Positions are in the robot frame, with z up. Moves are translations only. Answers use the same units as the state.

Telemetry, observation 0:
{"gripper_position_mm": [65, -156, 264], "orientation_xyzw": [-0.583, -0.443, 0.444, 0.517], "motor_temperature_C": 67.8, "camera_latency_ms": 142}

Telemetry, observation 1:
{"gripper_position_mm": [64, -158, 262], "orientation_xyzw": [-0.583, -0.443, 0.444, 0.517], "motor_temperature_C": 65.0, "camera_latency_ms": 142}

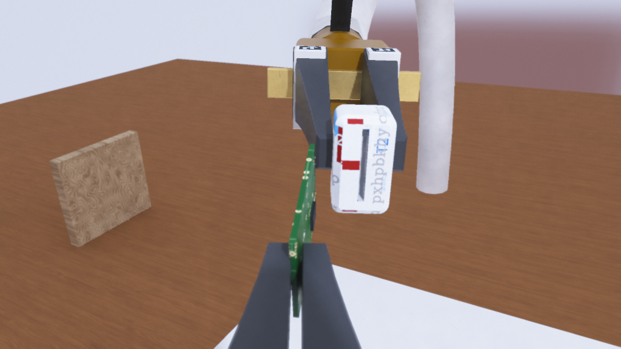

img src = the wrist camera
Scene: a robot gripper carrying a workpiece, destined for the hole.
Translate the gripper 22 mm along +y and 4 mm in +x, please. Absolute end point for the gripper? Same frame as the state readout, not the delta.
[68, -136, 262]

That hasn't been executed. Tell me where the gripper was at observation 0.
[65, -156, 264]

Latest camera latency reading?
142 ms
